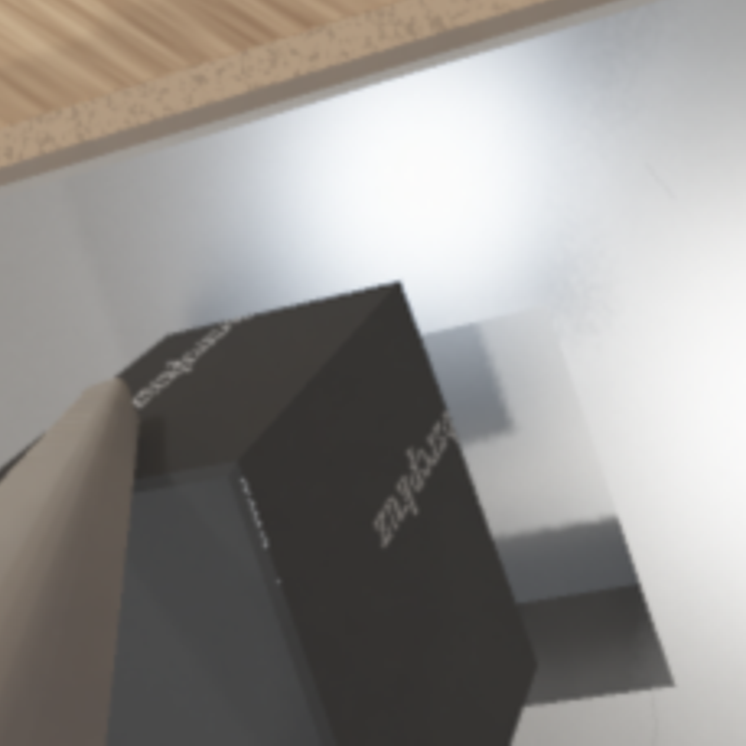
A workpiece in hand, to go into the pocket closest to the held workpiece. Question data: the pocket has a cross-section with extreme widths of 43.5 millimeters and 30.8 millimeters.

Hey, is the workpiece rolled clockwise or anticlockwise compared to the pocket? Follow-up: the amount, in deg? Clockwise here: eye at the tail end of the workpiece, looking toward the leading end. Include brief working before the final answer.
Across its leading end, its midline runs from [284, 311] to [408, 666]
Matched to the pocket, that would run from [288, 311] to [404, 666]
So it's rolled about 1° anticlockwise
Answer: 1° anticlockwise
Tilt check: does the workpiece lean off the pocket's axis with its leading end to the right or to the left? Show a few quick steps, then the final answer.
Leading end at [346, 488]
30 mm back along its center line: [233, 648]
If it were straight, that would be at [273, 651]
The difference has a component of 40.1 px to the left
At about 11.43 px/mm, that's 40.1 / 11.43 = 3.5 mm
Its tail end leans asin(3.5 / 30) = 7° that way, so its leading end points to the right
Answer: right
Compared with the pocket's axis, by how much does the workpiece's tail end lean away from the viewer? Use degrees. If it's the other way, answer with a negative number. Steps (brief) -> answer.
Leading end at [346, 488]
30 mm back along its center line: [233, 648]
If it were straight, that would be at [273, 651]
The difference has a component of 17.1 px away from the viewer
At about 10.01 px/mm, that's 17.1 / 10.01 = 1.7 mm
Its tail end leans asin(1.7 / 30) = 3° that way, so its leading end points toward the viewer
Answer: 3
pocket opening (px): [475, 521]
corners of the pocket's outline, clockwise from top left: [286, 365], [547, 305], [675, 686], [407, 723]
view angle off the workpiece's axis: 34°
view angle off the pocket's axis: 29°
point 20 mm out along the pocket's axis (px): [450, 625]
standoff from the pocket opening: 4.6 mm
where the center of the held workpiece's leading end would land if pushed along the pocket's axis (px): [355, 468]
